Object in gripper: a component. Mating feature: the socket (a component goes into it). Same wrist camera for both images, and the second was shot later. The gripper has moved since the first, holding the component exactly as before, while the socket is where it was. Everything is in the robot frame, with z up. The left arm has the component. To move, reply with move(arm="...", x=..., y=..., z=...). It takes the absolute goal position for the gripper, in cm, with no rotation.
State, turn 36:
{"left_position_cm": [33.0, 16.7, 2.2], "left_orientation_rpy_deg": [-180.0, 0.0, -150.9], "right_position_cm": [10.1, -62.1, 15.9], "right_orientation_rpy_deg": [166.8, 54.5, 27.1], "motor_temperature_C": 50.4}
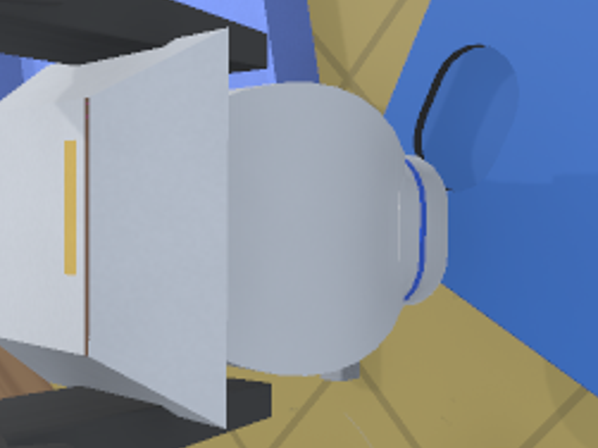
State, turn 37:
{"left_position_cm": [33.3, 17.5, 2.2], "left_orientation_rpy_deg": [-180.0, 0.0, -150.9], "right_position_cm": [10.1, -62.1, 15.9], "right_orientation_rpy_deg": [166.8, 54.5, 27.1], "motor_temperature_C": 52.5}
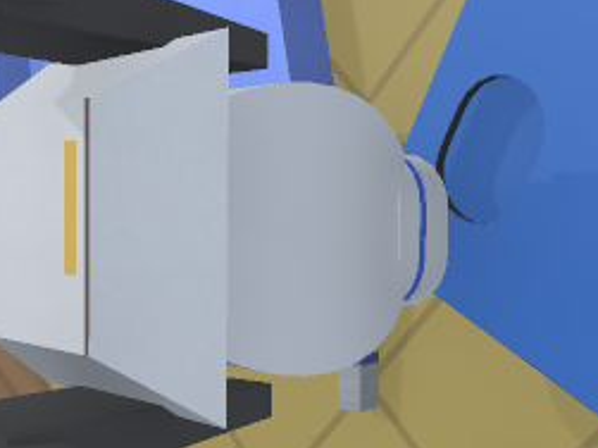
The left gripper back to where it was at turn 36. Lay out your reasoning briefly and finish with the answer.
Now at [33.3, 17.5, 2.2]
Move by [-0.3, -0.8, 0.0]
x: 33.3 - 0.3 = 33.0
y: 17.5 - 0.8 = 16.7
z: 2.2 + 0.0 = 2.2
Answer: move(arm="left", x=33.0, y=16.7, z=2.2)
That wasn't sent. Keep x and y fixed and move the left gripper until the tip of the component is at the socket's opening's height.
move(arm="left", x=33.3, y=17.5, z=1.2)
